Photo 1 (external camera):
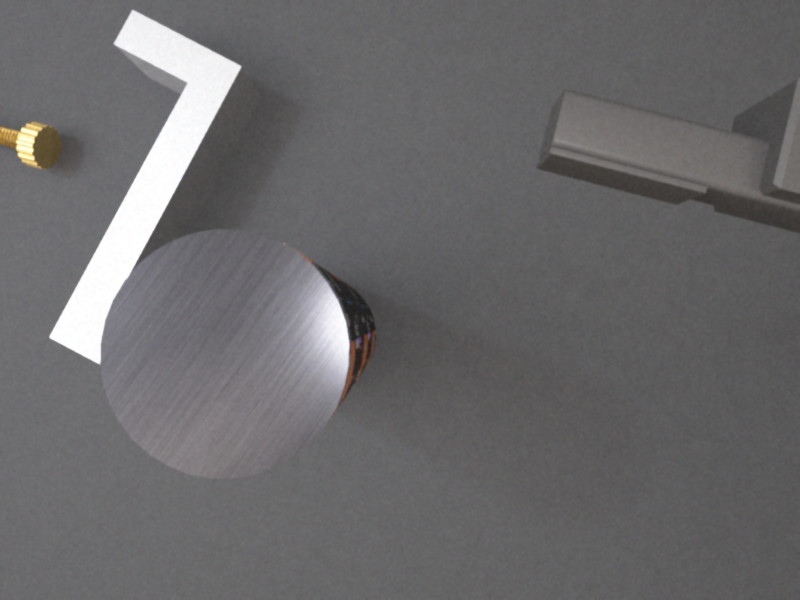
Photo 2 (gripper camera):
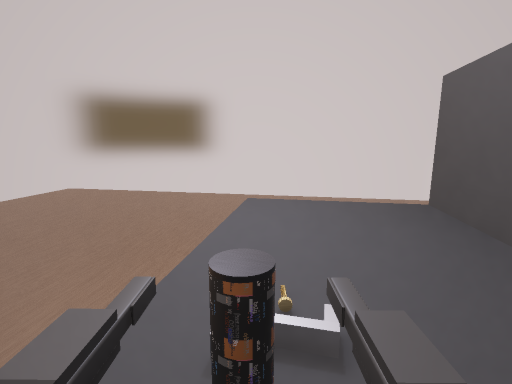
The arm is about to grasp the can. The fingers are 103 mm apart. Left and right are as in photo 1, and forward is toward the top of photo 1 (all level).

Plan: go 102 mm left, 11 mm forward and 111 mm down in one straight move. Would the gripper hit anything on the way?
No.
